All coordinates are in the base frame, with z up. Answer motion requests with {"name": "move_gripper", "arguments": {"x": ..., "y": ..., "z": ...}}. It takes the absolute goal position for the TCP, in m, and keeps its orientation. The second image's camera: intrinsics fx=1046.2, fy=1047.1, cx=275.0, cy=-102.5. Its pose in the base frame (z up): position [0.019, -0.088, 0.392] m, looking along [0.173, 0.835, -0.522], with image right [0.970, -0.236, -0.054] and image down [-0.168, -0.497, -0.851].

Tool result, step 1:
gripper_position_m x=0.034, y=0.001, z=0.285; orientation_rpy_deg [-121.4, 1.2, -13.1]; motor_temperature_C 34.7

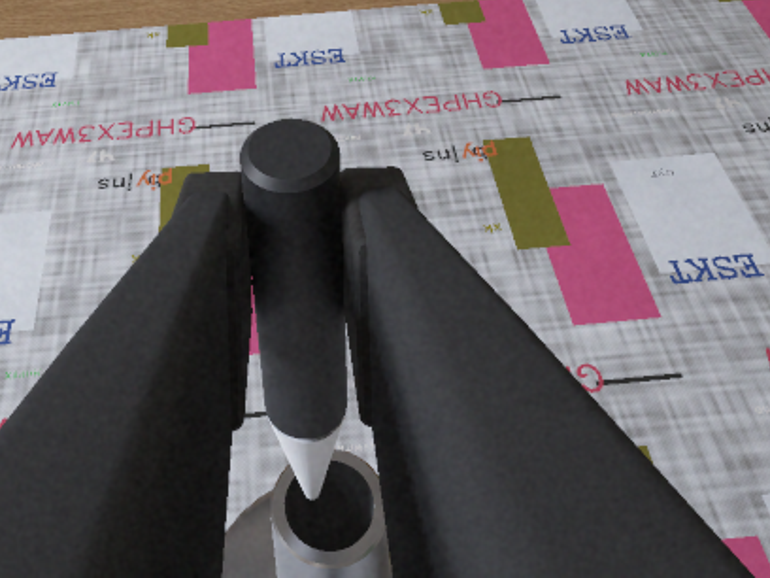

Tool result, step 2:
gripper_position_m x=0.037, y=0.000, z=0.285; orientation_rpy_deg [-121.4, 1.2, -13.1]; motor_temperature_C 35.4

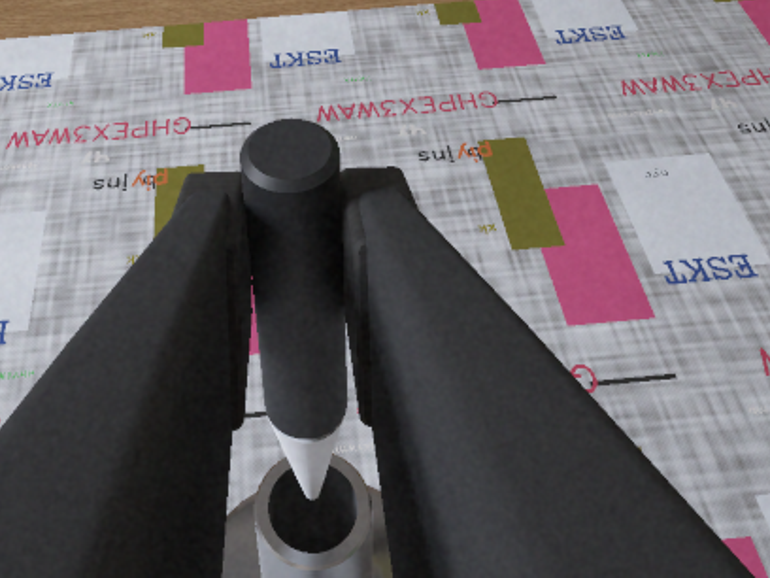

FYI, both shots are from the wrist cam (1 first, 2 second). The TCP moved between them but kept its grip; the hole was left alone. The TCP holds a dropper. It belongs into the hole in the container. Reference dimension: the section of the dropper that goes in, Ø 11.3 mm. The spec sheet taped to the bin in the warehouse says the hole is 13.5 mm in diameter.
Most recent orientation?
[-121.4, 1.2, -13.1]
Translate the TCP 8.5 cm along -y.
{"name": "move_gripper", "arguments": {"x": 0.037, "y": -0.085, "z": 0.285}}
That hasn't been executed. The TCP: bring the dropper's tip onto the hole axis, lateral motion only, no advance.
{"name": "move_gripper", "arguments": {"x": 0.037, "y": -0.001, "z": 0.285}}
